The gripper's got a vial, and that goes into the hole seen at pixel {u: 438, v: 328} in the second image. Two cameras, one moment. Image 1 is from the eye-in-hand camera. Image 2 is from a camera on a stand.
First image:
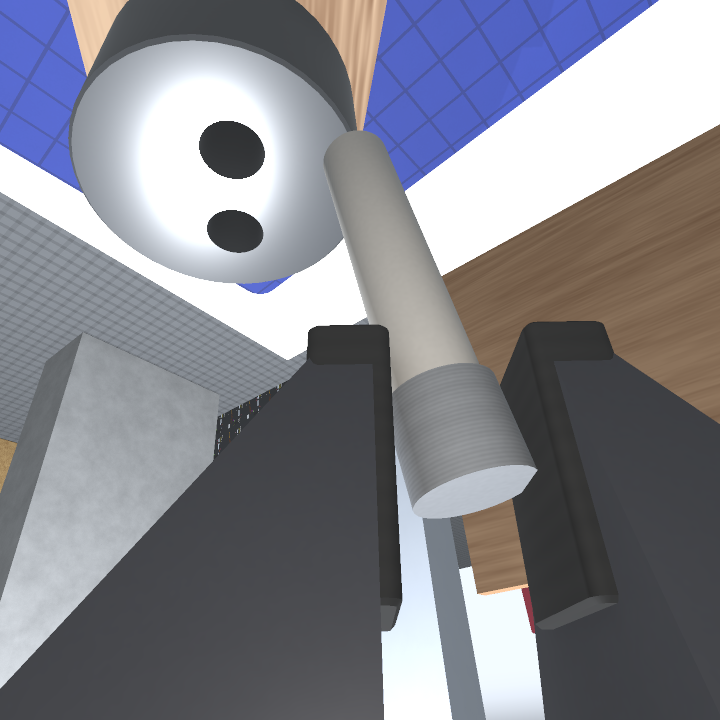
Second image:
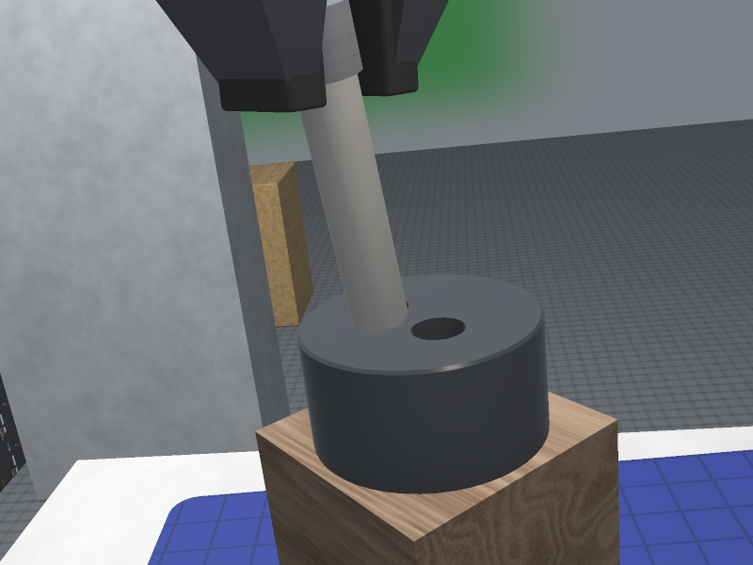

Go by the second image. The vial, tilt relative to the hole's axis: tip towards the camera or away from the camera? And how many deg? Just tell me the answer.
Away, 6°
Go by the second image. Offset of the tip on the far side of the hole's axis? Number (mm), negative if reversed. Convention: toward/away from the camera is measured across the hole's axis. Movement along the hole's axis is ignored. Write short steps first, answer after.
The second image: tip at (380, 320), hole at (438, 328)
The first image: tip at (354, 158), hole at (232, 151)
Let g be the gap along the axis, d the offset away from the second image's camera, and s the offset to the right in the second image
s ≈ -12.3 mm
In the second image it looks 2.7 mm out along the axis: 0.92 g + 0.4 d + 0.01 s = 2.7
In the first image it looks 21.1 mm across the axis (right is positive): -0.49 d - 0.87 s = 21.1
Solving: g = 12.3 mm, d = -21.2 mm
Final answer: -21.2
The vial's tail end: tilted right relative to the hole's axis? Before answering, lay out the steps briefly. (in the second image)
Tip at (380, 320)
50 mm back along its center line: (326, 83)
If it were straight, that would be at (351, 74)
The difference has a component of 24.4 px left
At about 5.43 px/mm, that's 24.4 / 5.43 = 4.5 mm
Its tail end leans asin(4.5 / 50) = 5° that way, so its tip points right
Final answer: No
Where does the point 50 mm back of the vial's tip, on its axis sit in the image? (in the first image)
(437, 387)
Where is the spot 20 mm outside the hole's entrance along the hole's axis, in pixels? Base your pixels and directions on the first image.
(224, 216)
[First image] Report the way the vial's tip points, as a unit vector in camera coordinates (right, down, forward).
[-0.21, -0.80, 0.56]
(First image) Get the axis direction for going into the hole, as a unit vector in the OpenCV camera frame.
[-0.08, -0.82, 0.57]
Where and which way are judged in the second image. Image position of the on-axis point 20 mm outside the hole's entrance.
(430, 247)
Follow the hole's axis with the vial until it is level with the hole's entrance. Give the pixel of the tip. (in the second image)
(387, 373)
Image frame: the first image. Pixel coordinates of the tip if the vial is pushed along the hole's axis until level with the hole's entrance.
(349, 121)
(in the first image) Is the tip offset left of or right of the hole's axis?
Right
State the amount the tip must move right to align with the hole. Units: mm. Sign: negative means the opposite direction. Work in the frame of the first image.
-23.1
